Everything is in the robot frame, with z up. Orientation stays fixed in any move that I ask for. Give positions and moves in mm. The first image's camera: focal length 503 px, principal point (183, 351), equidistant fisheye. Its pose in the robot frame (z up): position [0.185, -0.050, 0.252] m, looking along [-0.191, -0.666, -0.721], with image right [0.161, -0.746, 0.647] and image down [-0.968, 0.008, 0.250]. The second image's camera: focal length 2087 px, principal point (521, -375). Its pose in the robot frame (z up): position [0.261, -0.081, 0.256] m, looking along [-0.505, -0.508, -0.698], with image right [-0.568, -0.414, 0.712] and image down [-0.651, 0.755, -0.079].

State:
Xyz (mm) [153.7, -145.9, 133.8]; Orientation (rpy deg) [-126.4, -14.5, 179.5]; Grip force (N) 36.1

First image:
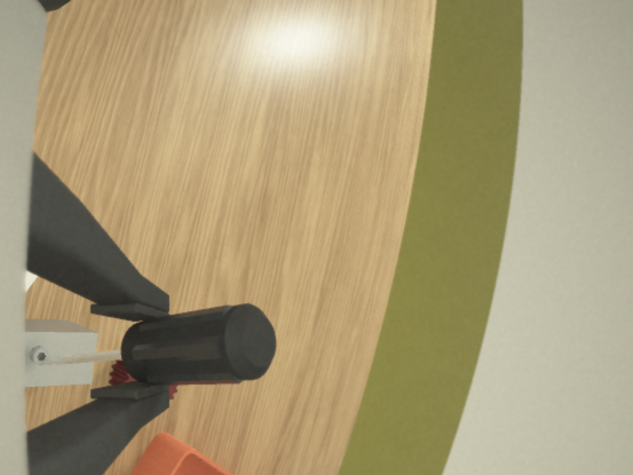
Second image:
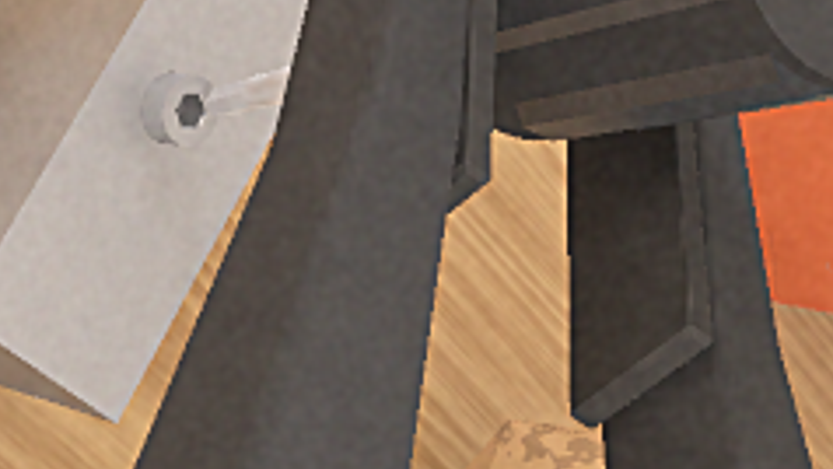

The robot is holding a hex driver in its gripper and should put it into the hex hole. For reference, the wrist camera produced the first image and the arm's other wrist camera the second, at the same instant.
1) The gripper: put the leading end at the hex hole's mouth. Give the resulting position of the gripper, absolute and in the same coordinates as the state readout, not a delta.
[155.4, -143.7, 132.4]
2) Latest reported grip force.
36.1 N
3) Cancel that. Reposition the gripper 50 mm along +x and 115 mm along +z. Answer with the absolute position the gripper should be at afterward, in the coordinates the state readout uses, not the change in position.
[203.7, -145.9, 248.8]
